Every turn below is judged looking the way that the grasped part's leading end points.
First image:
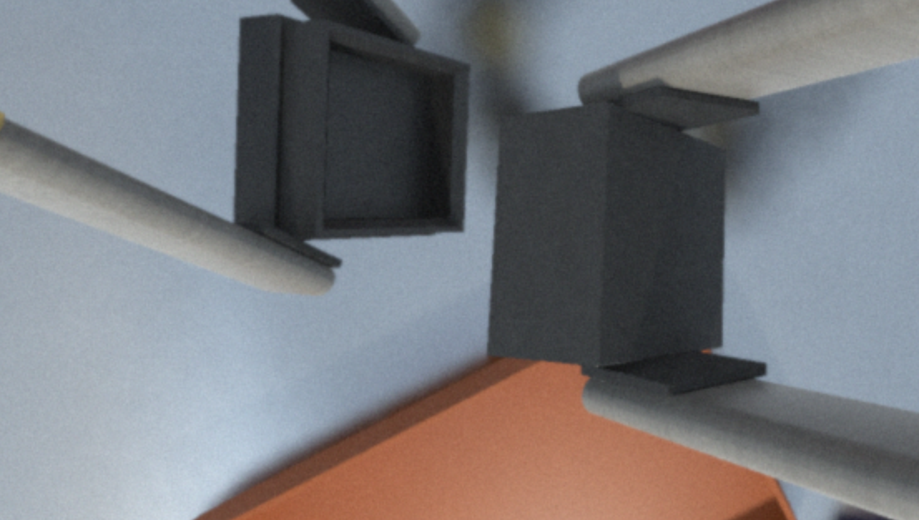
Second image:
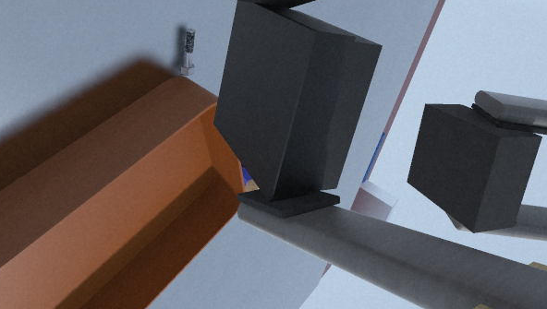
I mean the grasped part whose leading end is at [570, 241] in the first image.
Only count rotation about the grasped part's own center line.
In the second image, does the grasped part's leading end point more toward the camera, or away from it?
Toward
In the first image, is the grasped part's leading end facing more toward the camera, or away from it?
Away
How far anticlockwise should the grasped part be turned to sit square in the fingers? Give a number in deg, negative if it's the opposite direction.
4.6
